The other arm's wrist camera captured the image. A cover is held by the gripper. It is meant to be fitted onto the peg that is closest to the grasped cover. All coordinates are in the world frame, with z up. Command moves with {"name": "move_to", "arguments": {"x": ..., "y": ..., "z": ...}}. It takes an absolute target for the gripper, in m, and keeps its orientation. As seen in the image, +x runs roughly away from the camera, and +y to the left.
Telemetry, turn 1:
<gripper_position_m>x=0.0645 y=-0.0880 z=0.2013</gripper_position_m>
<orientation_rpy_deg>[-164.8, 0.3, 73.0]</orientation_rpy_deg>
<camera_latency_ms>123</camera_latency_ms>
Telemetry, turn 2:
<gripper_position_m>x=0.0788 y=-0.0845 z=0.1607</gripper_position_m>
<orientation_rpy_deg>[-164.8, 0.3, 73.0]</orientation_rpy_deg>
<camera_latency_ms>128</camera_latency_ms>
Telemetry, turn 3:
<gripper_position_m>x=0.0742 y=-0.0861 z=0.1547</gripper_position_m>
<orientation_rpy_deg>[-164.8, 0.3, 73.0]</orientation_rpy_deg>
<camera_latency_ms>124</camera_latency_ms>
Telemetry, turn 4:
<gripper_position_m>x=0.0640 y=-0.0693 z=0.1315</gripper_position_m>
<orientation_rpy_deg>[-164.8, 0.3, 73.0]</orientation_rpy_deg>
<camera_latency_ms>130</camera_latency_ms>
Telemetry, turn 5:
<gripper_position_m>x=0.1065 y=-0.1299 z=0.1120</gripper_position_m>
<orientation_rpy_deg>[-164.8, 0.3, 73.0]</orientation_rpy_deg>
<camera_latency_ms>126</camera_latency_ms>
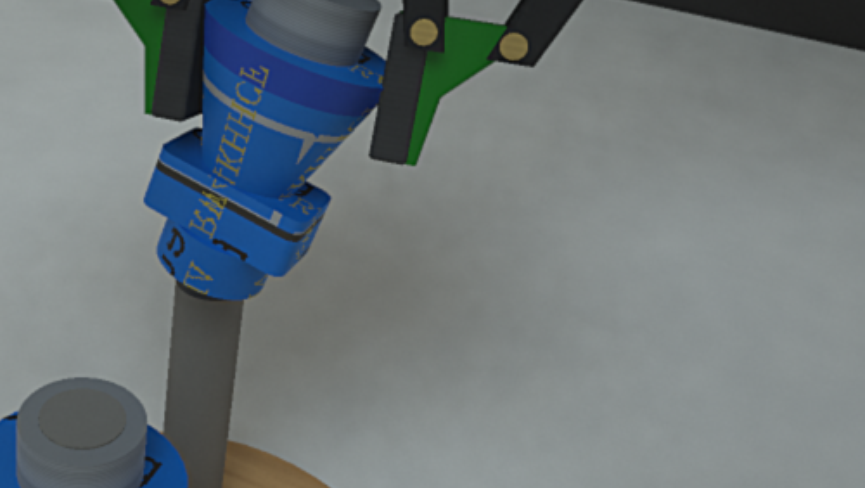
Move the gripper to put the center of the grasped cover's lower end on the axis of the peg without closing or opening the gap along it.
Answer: {"name": "move_to", "arguments": {"x": 0.1118, "y": -0.1307, "z": 0.1120}}
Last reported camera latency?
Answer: 126 ms
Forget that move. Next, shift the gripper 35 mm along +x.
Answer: {"name": "move_to", "arguments": {"x": 0.1415, "y": -0.1299, "z": 0.1120}}
